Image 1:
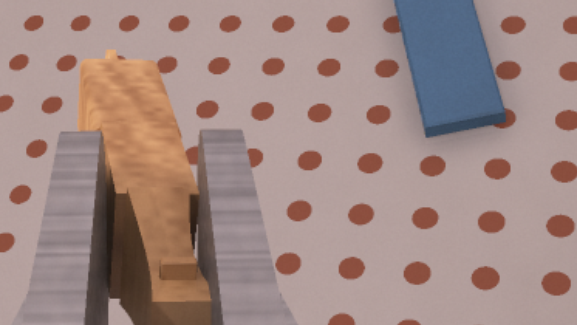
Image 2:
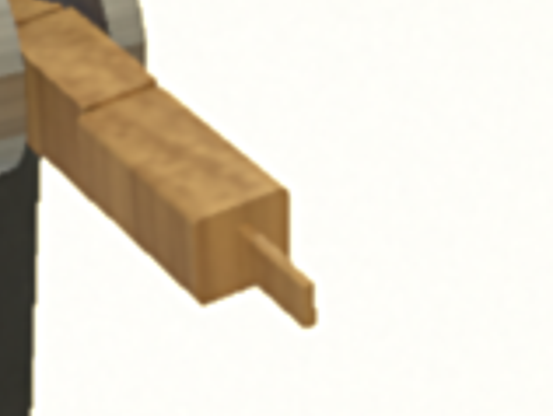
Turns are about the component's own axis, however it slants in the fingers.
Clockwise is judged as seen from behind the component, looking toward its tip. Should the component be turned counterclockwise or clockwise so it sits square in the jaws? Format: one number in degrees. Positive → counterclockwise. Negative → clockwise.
+5
